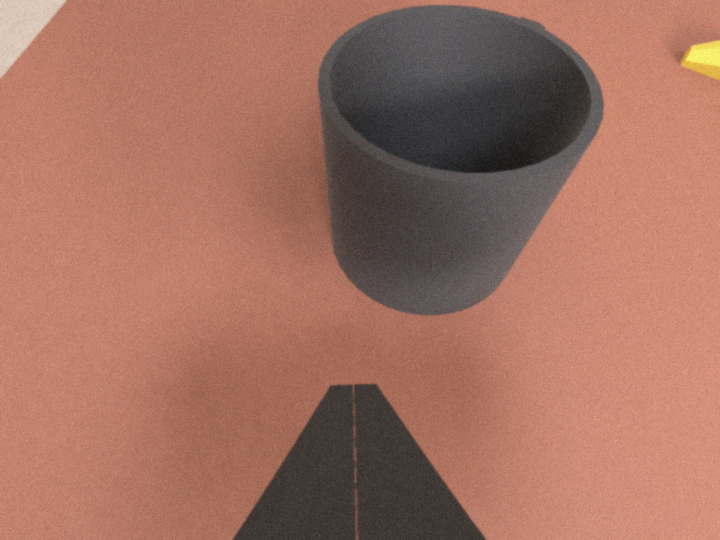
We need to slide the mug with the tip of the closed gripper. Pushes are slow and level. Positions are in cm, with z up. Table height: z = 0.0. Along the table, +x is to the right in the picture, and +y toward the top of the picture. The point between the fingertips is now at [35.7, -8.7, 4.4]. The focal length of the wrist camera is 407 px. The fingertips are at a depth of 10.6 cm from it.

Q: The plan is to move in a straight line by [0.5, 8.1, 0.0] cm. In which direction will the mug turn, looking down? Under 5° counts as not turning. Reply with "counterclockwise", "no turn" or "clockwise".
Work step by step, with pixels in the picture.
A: The push goes from [353, 407] to [369, 177].
In the picture, it goes mostly up.
The center of mass is at [440, 175]. Projected to the push's height, it's at [445, 153].
The push's line passes left of the center of mass.
Pushing up, left of the center of mass, turns it clockwise.
Answer: clockwise
